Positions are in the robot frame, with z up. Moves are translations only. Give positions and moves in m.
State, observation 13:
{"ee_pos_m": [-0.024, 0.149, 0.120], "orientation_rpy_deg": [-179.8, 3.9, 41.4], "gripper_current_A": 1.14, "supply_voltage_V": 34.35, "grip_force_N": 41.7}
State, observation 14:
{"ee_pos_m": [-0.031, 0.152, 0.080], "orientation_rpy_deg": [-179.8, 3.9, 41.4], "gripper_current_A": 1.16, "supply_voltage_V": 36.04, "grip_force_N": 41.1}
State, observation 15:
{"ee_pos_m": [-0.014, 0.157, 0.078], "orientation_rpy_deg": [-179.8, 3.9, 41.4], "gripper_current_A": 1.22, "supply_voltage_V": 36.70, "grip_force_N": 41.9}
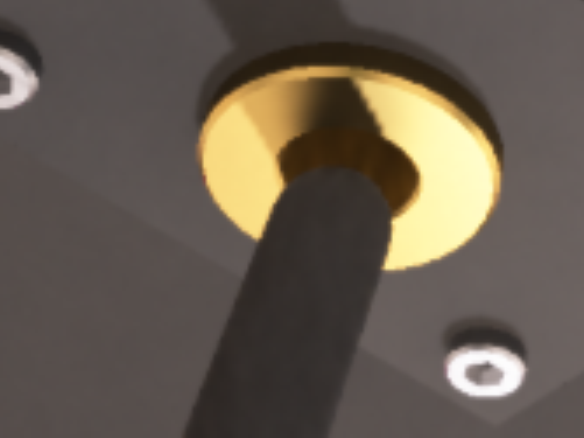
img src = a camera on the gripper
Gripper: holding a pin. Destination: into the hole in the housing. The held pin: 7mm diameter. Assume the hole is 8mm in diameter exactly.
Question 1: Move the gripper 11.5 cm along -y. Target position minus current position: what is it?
[0.000, -0.115, 0.000]
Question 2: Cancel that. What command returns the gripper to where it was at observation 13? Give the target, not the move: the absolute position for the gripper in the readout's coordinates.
[-0.024, 0.149, 0.120]
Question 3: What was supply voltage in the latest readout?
36.70 V
